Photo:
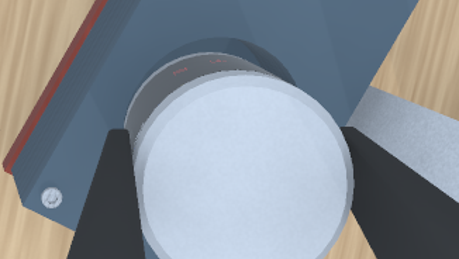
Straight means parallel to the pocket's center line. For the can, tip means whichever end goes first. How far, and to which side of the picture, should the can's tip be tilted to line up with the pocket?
11° to the left
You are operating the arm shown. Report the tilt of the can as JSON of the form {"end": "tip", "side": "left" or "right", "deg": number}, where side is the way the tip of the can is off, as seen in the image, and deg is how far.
{"end": "tip", "side": "right", "deg": 11}
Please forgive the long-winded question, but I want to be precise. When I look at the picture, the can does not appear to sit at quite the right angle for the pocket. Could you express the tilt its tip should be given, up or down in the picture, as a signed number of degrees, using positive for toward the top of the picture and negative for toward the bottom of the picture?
+5°
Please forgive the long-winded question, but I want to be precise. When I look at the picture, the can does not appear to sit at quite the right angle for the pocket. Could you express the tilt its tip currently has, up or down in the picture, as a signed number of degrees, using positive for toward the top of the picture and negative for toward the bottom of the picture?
-5°
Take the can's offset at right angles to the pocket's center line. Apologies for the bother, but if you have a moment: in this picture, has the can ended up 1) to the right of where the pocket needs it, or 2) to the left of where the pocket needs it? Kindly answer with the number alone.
2
